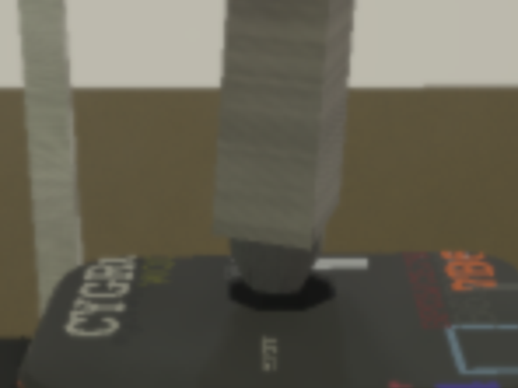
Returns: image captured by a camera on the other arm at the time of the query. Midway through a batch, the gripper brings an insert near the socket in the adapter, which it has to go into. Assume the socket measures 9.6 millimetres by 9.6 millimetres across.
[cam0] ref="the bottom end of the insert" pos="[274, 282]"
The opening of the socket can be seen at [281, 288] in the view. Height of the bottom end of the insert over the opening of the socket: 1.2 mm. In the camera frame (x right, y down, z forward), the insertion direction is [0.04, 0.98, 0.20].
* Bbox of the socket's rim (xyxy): [230, 269, 332, 309]
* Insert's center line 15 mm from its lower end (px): [284, 129]
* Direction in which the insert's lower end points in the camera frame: [-0.05, 0.98, 0.18]
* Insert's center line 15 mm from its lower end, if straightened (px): [269, 129]
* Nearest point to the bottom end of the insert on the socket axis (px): [280, 277]
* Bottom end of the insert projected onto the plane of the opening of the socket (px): [274, 294]
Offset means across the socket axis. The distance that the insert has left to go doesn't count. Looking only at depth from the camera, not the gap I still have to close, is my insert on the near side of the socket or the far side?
It's on the near side.
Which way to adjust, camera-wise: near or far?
Far.
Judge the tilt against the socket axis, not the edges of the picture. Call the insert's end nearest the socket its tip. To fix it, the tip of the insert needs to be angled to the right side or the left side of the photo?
It needs to be angled to the right side.
